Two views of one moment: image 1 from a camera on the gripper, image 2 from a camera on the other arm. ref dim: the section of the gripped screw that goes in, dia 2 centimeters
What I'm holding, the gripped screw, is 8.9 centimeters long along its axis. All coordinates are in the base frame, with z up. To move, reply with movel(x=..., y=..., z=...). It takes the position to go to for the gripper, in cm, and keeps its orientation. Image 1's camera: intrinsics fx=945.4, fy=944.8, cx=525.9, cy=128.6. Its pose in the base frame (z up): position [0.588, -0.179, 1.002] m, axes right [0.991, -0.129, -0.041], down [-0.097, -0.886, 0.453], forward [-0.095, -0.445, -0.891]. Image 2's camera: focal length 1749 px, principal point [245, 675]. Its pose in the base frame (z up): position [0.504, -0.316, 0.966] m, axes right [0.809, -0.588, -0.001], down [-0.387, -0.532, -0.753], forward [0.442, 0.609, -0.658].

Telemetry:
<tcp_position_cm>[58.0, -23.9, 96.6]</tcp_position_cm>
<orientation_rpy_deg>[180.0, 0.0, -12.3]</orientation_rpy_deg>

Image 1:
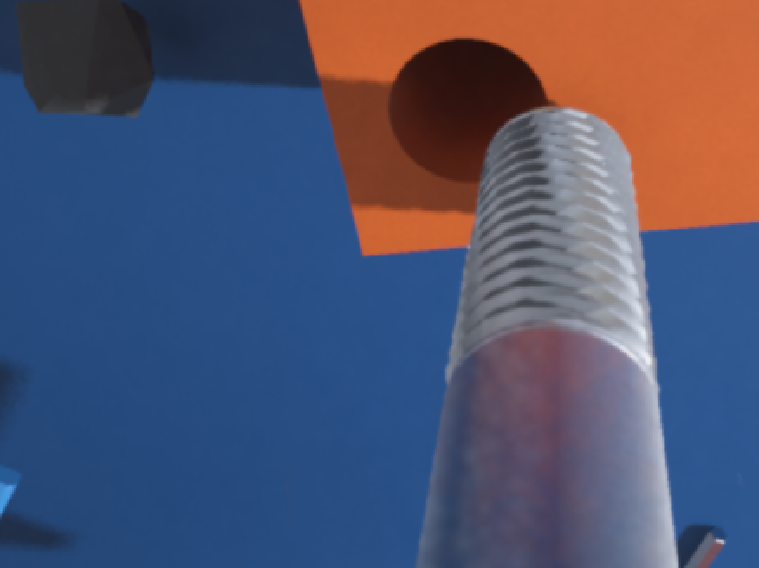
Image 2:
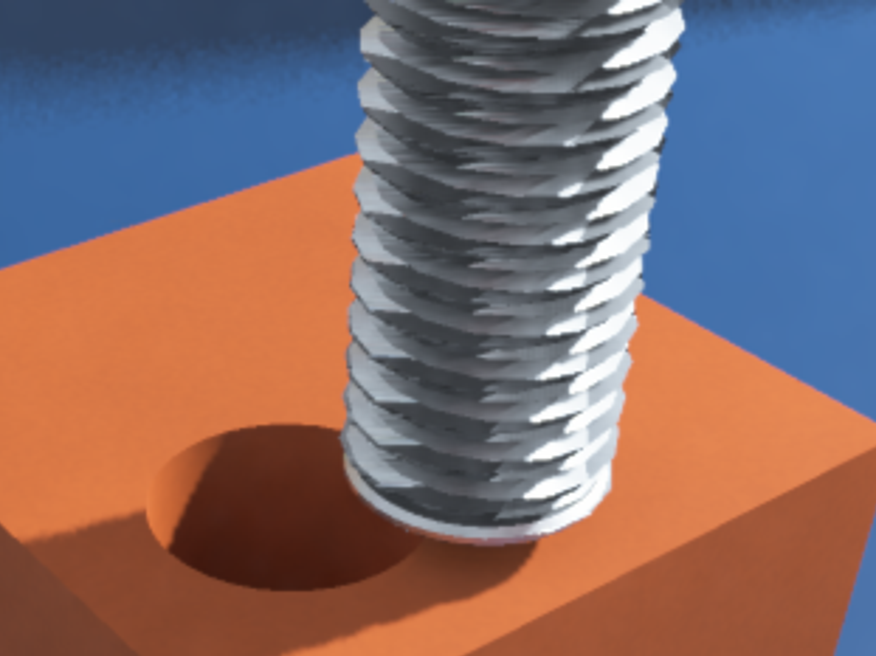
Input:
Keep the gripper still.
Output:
movel(x=58.0, y=-23.9, z=96.6)
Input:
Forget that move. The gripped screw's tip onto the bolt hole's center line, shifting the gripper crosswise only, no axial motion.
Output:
movel(x=56.9, y=-23.1, z=96.6)
